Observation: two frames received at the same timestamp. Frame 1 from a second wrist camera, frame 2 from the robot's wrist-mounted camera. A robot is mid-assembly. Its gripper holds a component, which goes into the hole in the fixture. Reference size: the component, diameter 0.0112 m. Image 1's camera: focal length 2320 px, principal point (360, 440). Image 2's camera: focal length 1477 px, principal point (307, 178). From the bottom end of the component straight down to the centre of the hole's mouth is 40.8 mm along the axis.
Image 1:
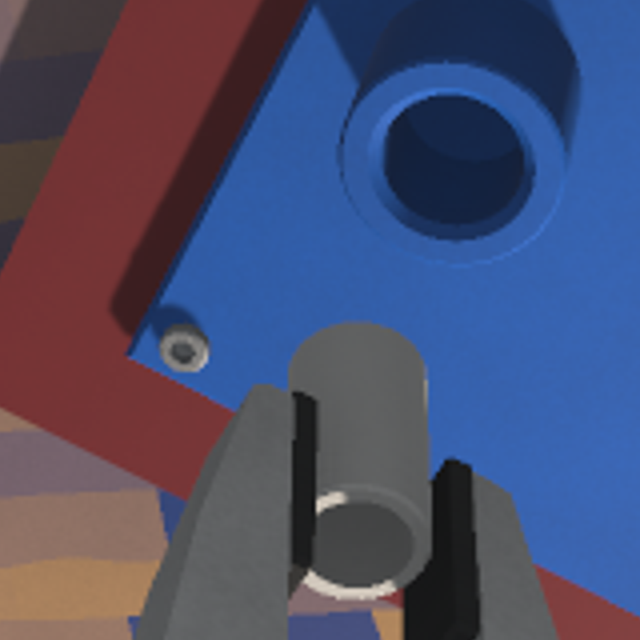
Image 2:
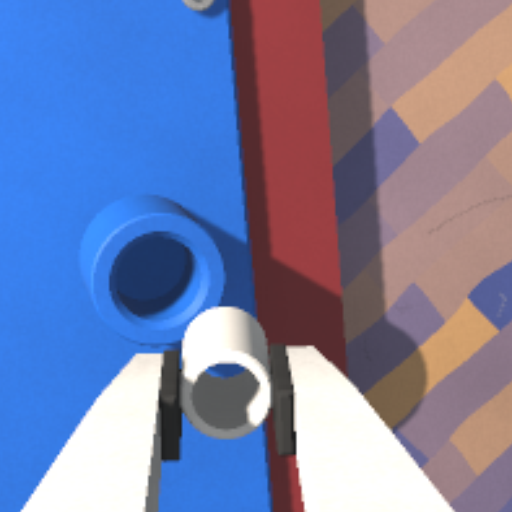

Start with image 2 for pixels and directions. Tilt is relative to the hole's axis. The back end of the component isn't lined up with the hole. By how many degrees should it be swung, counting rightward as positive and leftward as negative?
+11°
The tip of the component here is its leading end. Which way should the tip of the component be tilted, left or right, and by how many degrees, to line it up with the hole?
Left, 11 degrees
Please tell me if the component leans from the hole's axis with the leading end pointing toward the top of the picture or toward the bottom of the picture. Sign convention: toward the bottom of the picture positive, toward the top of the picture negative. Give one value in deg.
0
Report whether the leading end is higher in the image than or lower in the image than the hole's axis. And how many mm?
0 mm
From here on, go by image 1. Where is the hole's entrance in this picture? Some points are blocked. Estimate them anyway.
(450, 166)
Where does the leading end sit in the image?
(357, 378)
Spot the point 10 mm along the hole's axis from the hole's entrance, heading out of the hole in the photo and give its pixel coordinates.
(436, 214)
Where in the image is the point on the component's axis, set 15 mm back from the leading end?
(356, 498)
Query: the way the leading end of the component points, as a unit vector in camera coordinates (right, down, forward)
[0.00, -0.62, 0.79]
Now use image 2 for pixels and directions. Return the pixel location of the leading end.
(224, 347)
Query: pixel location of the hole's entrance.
(159, 280)
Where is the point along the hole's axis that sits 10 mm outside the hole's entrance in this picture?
(169, 295)
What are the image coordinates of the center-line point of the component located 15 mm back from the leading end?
(226, 382)
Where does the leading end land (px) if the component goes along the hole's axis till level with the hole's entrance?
(173, 278)
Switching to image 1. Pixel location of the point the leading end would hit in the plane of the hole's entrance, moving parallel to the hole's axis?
(429, 155)
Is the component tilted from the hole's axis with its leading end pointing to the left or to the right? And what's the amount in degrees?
Left, 10°
